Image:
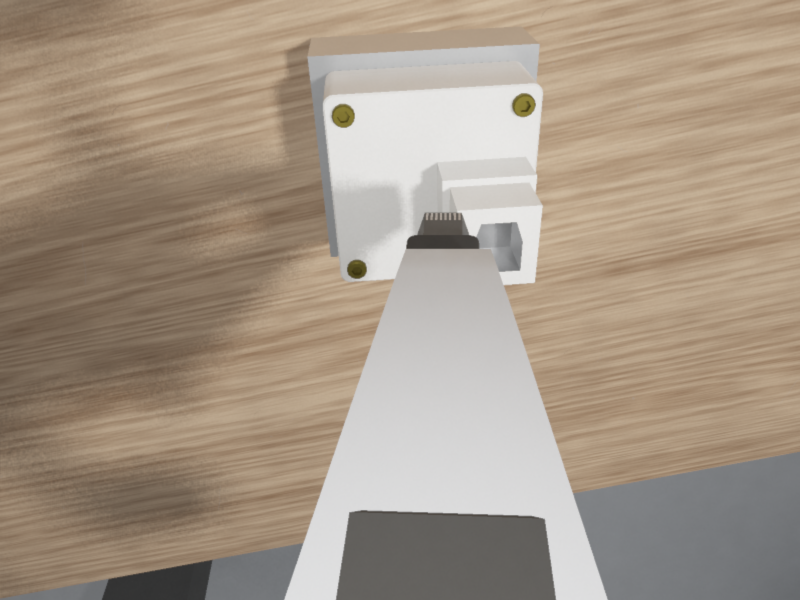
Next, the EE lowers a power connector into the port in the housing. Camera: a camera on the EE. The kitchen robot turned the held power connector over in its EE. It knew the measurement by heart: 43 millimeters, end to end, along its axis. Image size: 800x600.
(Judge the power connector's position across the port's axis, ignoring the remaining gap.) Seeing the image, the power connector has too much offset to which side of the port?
The left
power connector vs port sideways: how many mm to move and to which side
12.6 mm, right
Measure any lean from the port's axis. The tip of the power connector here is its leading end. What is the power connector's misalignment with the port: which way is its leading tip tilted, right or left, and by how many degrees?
Right, 7.5 degrees
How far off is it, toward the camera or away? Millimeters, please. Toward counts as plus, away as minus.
+13.0 mm
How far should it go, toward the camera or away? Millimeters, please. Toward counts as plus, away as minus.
-13.0 mm
